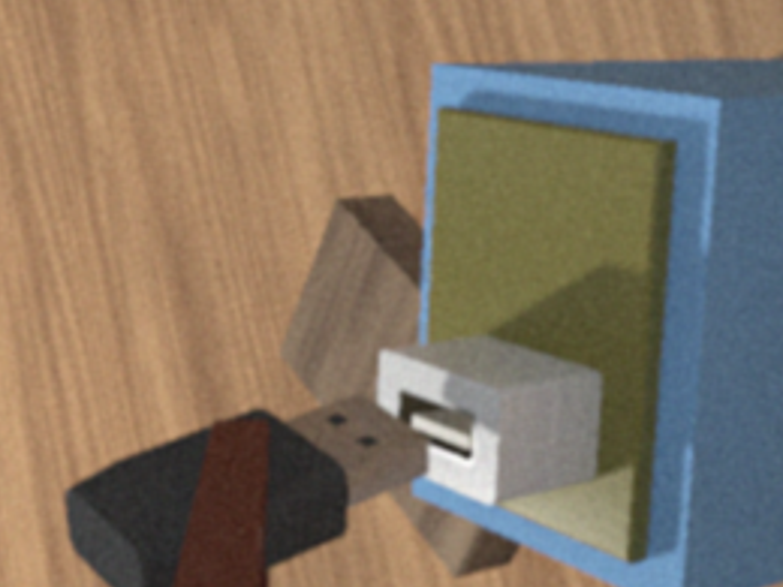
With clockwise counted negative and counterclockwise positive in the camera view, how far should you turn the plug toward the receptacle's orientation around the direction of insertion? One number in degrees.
+11°
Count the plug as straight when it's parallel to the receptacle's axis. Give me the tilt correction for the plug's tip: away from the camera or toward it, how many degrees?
Away from the camera, 5°
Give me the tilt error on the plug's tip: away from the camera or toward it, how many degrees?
Toward the camera, 5°
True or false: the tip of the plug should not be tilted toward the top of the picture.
True
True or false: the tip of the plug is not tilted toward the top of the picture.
False
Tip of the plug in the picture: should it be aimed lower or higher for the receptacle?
lower
